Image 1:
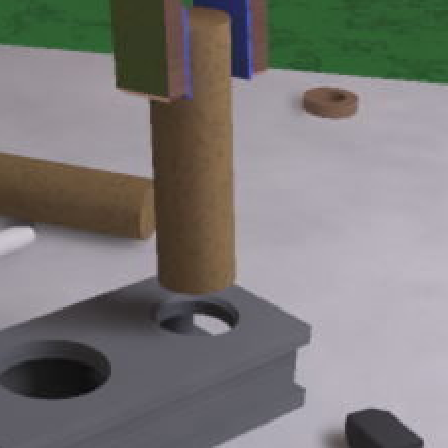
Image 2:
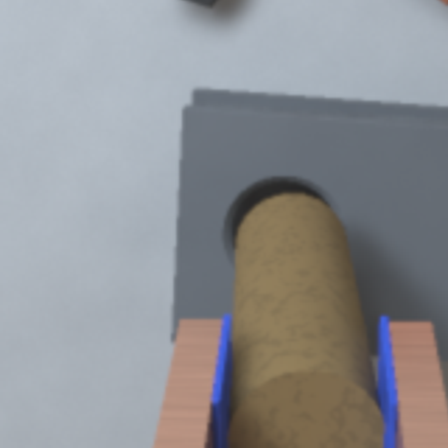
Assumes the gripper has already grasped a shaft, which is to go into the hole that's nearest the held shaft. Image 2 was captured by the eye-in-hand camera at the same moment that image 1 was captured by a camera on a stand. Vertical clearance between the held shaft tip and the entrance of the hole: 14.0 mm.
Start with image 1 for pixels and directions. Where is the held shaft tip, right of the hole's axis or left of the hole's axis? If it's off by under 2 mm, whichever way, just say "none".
none

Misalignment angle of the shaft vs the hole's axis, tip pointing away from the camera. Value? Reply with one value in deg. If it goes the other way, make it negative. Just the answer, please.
-1

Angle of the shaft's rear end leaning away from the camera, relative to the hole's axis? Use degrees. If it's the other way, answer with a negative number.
+1

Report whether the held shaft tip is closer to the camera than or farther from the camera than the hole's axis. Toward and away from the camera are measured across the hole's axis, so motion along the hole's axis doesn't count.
Closer

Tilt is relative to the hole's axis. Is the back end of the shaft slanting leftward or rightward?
It slants leftward.
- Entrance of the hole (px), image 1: (195, 314)
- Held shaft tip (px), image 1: (196, 277)
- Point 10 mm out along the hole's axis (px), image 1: (196, 285)
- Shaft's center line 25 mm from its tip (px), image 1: (194, 201)
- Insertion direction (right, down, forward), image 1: [-0.06, 0.89, 0.45]
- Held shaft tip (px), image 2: (292, 246)
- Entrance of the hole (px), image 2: (284, 235)
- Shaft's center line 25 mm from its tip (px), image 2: (295, 294)
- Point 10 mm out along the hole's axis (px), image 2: (283, 248)
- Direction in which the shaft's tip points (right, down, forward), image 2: [-0.04, -0.32, 0.95]
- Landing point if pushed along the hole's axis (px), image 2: (292, 228)
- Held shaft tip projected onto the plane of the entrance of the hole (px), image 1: (194, 318)

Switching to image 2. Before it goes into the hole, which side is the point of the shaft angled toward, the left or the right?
It's angled toward the left.
